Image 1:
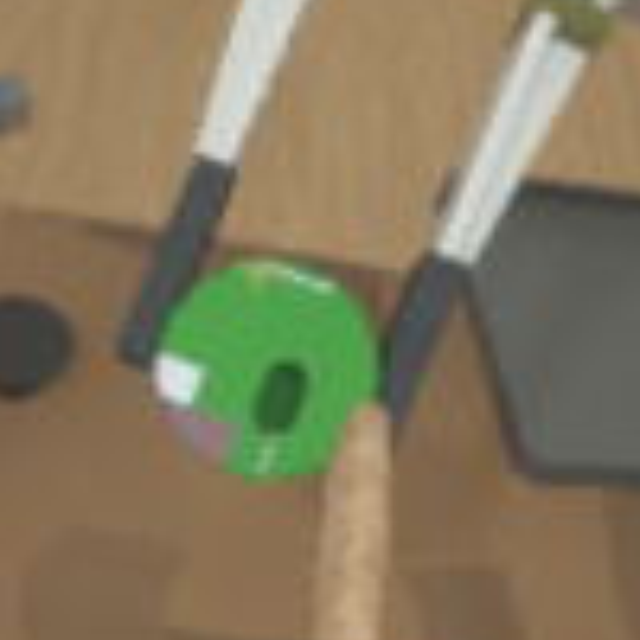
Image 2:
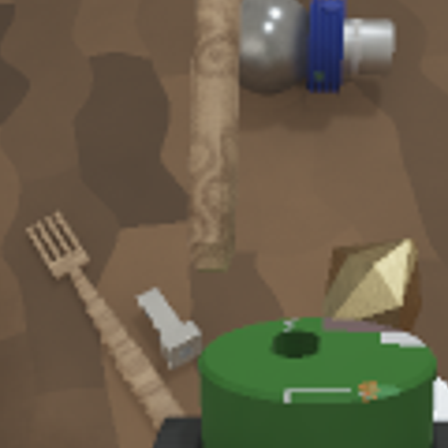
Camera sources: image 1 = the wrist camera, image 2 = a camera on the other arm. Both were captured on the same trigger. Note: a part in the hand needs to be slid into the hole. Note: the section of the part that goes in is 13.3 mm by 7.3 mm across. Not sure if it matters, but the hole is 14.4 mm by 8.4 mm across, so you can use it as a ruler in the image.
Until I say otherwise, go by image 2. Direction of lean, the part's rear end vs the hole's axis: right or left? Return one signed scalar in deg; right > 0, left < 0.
1
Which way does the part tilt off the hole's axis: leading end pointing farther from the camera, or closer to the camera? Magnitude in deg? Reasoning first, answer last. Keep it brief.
If it were straight, the part would be seen about 76° from end-on
It's seen about 96° from end-on
Its rear end leans 96 - 76 = 20° farther from the camera, so its leading end points closer to the camera
So: 20 degrees closer
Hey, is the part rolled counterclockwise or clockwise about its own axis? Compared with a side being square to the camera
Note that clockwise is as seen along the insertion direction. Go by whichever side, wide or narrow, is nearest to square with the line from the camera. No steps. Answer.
clockwise
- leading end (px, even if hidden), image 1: (360, 430)
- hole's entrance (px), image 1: (280, 398)
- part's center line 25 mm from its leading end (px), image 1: (356, 480)
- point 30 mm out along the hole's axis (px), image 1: (290, 392)
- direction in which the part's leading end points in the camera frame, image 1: [-0.01, -0.44, 0.90]
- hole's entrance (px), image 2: (295, 343)
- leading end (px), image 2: (211, 270)
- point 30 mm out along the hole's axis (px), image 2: (295, 173)
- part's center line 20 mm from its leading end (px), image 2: (213, 158)
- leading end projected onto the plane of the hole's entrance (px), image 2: (214, 342)
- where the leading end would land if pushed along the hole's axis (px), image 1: (352, 430)
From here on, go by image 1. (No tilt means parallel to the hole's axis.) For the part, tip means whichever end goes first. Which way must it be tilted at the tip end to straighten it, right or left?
left
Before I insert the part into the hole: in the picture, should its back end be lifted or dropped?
Lifted
